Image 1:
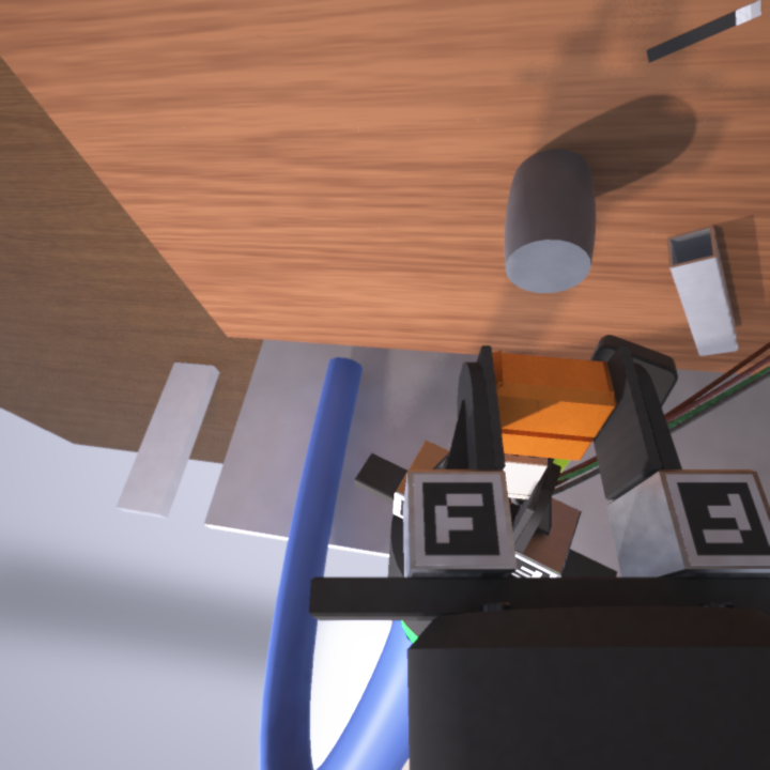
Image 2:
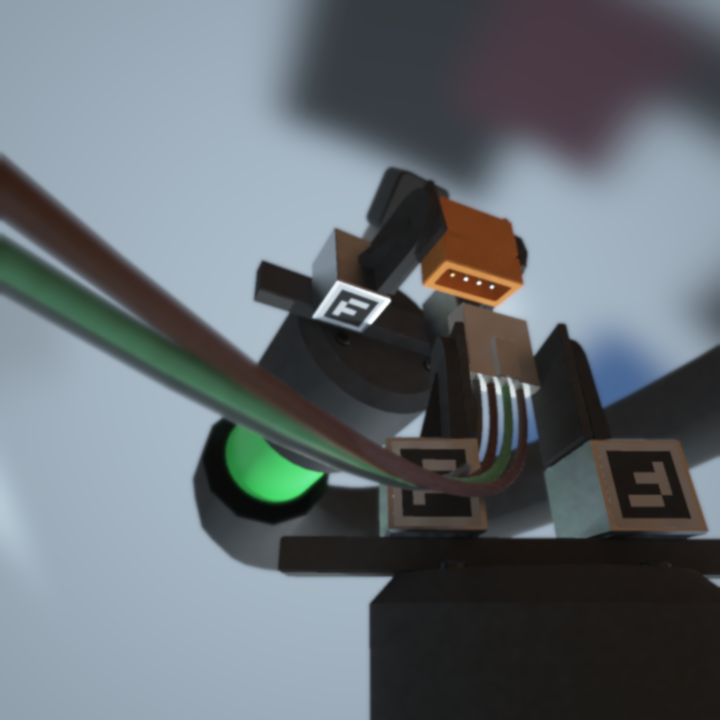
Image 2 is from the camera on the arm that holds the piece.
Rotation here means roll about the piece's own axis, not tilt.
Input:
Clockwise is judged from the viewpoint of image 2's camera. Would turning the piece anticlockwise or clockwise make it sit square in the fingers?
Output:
anticlockwise
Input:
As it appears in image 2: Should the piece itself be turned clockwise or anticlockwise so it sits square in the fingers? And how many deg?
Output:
anticlockwise, 22.5 degrees
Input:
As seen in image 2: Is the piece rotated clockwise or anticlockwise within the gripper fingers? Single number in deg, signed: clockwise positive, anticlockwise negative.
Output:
22.5
